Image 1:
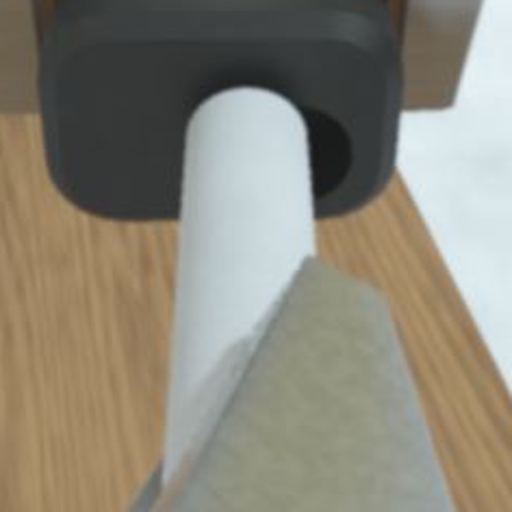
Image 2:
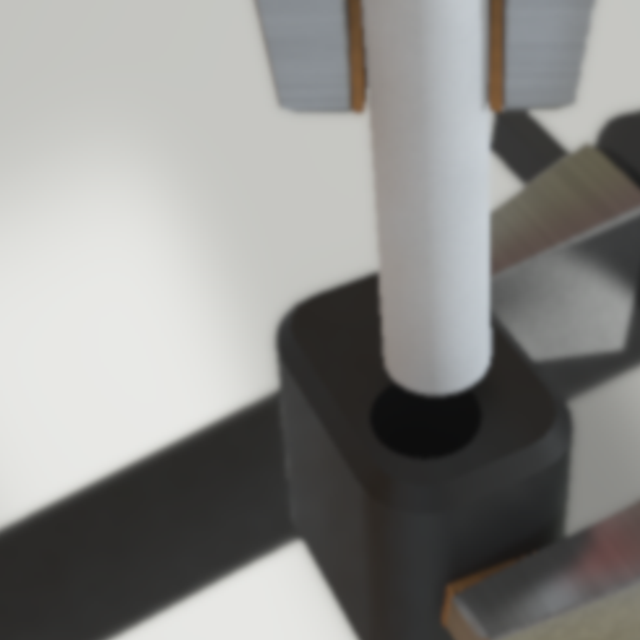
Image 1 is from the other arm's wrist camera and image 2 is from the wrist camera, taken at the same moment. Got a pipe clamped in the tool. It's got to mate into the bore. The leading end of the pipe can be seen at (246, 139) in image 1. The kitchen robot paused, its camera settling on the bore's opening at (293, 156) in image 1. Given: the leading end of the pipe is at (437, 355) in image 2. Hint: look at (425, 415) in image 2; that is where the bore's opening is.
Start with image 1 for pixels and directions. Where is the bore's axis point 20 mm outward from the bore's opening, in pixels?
(305, 284)
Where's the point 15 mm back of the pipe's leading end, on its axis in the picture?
(246, 234)
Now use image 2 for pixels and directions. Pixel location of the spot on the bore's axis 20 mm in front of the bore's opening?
(423, 277)
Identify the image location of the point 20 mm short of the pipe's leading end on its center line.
(432, 214)
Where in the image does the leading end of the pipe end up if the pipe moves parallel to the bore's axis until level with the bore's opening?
(437, 374)
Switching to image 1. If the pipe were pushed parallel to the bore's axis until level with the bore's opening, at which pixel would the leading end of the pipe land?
(245, 123)
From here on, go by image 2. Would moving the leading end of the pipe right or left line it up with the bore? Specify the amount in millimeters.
1 mm left
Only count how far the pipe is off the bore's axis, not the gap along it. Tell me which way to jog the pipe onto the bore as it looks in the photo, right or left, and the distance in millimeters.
Left, 1 millimeter
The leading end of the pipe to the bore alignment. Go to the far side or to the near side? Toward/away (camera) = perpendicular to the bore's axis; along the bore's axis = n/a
near side
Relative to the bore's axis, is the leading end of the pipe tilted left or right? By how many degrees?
1° right
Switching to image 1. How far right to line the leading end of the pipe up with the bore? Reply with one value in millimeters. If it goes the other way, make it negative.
5
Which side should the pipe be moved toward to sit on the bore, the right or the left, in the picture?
right
